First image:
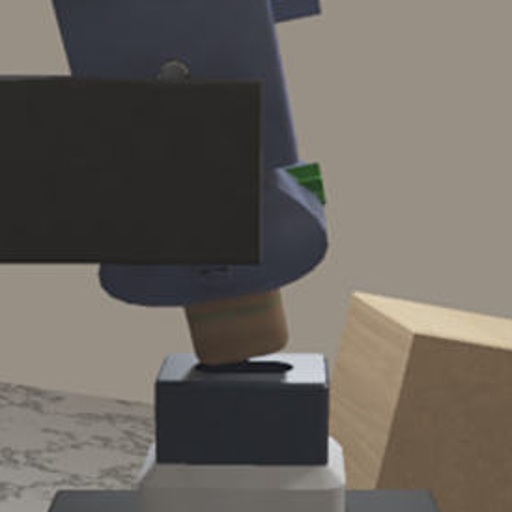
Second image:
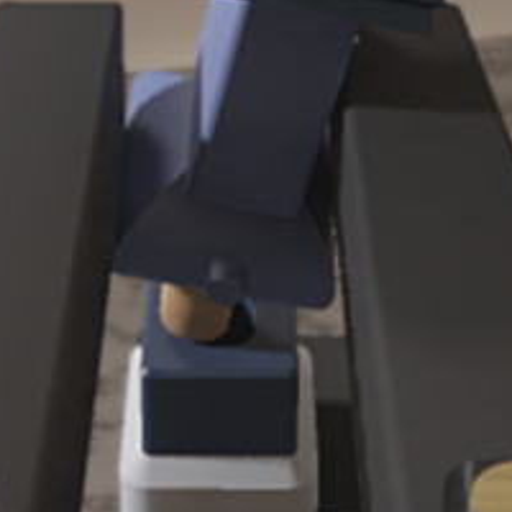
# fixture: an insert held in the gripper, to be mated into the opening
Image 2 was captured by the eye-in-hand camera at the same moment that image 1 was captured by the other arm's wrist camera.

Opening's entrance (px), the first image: [244, 366]
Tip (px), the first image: [242, 348]
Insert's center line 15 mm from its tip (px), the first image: [207, 190]
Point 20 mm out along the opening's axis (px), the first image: [244, 135]
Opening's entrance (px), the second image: [220, 312]
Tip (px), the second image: [194, 299]
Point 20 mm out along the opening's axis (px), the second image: [221, 73]
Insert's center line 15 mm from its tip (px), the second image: [238, 149]
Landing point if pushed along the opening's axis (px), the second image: [194, 313]
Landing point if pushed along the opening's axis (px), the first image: [242, 361]

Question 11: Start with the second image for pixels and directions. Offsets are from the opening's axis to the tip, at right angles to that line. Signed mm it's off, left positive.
2.0 mm

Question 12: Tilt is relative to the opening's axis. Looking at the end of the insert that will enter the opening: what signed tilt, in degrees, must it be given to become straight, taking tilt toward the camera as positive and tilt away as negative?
12°

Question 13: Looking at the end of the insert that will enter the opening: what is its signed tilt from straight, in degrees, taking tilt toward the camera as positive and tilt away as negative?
-12°

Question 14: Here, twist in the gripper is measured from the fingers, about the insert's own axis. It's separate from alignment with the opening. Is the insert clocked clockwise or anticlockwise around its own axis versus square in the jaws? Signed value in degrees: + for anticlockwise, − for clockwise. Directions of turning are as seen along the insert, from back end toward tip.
-1

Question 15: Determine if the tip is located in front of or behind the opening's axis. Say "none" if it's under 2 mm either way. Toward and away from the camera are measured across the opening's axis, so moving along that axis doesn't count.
none

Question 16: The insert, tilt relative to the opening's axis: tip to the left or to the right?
Left
